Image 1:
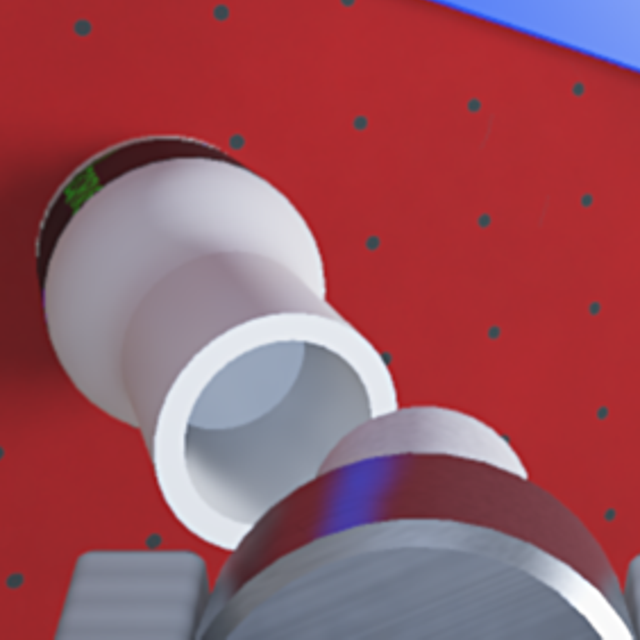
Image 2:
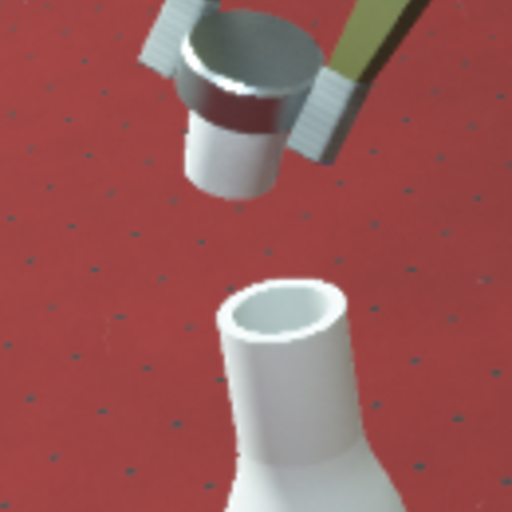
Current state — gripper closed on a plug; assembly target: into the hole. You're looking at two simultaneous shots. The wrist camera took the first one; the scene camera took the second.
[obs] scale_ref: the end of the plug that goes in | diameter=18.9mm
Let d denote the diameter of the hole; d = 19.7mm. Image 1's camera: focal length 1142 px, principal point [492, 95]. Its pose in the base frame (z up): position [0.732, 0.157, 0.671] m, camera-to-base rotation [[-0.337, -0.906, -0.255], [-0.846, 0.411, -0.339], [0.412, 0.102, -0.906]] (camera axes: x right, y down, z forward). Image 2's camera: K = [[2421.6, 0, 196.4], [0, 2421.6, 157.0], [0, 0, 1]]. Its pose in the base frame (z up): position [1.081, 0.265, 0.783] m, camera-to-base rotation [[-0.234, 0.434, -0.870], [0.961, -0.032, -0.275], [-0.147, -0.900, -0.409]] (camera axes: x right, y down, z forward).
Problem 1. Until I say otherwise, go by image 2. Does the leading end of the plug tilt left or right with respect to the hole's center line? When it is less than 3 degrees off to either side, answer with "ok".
Left

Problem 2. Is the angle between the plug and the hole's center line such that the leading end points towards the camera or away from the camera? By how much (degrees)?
14 degrees away

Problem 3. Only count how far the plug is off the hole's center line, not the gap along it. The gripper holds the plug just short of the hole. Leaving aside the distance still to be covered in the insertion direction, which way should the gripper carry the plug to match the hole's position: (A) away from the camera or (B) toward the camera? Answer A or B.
A

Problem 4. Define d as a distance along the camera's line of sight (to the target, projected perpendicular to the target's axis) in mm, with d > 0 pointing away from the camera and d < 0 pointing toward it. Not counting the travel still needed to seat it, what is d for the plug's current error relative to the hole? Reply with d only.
-2
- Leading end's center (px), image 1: [420, 516]
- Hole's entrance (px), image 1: [281, 433]
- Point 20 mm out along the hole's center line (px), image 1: [337, 518]
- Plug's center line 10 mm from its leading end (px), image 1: [418, 584]
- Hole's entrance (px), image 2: [281, 309]
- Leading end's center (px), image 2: [230, 170]
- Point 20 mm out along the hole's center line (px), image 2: [267, 218]
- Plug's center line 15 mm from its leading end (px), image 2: [243, 107]
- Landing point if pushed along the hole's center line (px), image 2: [253, 319]
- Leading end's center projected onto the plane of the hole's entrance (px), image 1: [309, 380]

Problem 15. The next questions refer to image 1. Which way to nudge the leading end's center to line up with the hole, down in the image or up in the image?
Down

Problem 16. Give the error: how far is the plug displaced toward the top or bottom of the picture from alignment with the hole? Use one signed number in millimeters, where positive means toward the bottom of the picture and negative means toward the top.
-5 mm

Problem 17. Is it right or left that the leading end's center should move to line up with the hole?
Left

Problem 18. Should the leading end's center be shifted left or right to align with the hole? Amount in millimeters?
3 mm left
